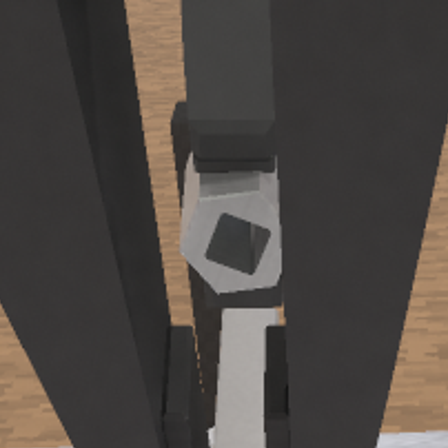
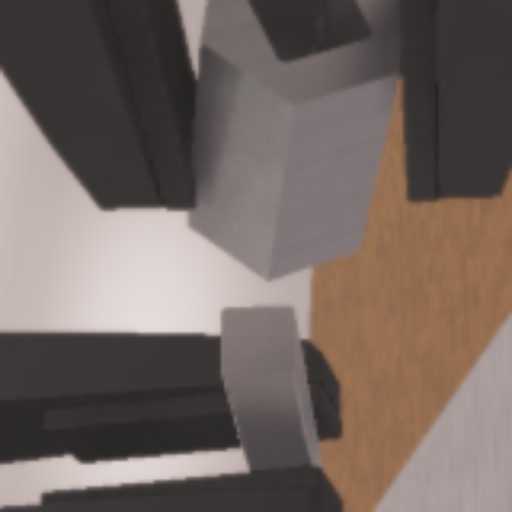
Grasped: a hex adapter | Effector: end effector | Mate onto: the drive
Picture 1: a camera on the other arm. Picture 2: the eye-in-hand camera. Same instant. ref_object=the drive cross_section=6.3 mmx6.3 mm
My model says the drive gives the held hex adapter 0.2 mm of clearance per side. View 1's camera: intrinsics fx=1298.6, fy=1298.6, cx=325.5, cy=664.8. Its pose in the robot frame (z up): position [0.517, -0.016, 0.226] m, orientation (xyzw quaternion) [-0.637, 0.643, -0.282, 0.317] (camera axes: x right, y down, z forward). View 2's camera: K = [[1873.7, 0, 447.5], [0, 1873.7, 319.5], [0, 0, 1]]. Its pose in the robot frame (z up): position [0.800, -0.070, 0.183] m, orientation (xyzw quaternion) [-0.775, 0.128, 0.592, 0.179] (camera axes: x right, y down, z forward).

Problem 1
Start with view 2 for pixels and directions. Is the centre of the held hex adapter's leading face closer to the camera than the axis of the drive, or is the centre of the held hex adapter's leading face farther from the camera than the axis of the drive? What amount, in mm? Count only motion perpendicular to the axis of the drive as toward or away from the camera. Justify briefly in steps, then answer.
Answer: View 2: leading end at [279, 198], drive at [257, 339]
View 1: leading end at [237, 244], drive at [251, 330]
Let g be the gap along the axis, d the offset away from view 2's camera, and s the offset to the right in view 2
s ≈ 3.9 mm
In view 2 it looks 10.2 mm out along the axis: 0.43 g + 0.9 d - 0.03 s = 10.2
In view 1 it looks 10.3 mm out along the axis: 0.66 g + 0.07 d - 0.75 s = 10.3
Solving: g = 19.8 mm, d = 2.0 mm
Answer: 2.0 mm farther
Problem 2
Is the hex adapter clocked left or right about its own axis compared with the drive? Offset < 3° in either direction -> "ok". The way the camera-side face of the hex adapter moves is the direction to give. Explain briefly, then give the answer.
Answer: Across its leading end, its midline runs from [192, 226] to [362, 171]
Matched to the drive, that would run from [185, 194] to [370, 202]
So it's rolled about 23° right
Answer: Right
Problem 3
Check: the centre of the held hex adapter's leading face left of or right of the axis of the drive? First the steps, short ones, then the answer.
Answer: Leading end at [279, 198], drive at [257, 339]
Gap along the axis ≈ 20.0 mm
Pushed straight on, it lands at [298, 311]
Its miss has a component of 45.6 px right
Scale that way ≈ 11.69 px/mm
Offset = 45.6 / 11.69 = 3.9 mm
Answer: Right
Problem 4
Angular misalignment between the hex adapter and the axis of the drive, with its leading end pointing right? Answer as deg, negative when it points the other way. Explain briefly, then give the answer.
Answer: Leading end at [279, 198]
20 mm back along its center line: [302, 44]
If it were straight, that would be at [253, 52]
The difference has a component of 49.3 px right
At about 14.93 px/mm, that's 49.3 / 14.93 = 3.3 mm
Its rear end leans asin(3.3 / 20) = 9° that way, so its leading end points left
Answer: -9
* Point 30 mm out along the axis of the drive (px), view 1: [259, 171]
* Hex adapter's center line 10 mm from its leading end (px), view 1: [238, 206]
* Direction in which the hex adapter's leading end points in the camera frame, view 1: [0.04, 0.72, -0.69]
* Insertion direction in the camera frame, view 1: [0.00, 0.82, -0.57]
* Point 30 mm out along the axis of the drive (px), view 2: [217, 162]
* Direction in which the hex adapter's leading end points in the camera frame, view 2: [-0.16, 0.46, 0.87]
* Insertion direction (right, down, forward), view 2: [0.00, 0.43, 0.90]
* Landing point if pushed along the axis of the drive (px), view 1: [231, 354]
